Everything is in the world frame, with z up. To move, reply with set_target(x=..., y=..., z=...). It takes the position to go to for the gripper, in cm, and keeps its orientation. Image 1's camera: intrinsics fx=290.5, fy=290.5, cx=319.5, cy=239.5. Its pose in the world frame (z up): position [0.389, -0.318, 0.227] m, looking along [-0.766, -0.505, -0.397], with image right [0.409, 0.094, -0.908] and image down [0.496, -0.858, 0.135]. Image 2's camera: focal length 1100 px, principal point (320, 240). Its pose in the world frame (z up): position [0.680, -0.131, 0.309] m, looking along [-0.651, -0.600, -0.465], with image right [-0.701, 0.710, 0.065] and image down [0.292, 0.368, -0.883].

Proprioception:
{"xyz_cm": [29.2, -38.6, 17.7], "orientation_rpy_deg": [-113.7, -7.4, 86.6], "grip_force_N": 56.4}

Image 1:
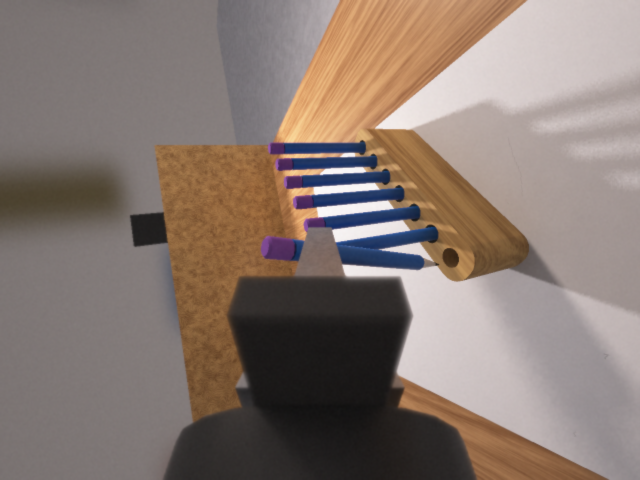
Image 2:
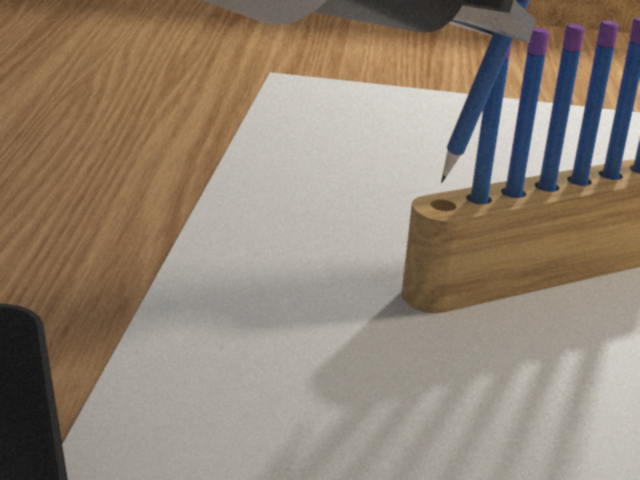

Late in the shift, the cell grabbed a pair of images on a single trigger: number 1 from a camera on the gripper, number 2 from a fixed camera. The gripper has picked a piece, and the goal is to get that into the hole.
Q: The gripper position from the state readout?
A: [29.2, -38.6, 17.7]
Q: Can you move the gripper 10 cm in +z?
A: set_target(x=29.2, y=-38.6, z=27.7)
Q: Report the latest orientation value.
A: [-113.7, -7.4, 86.6]
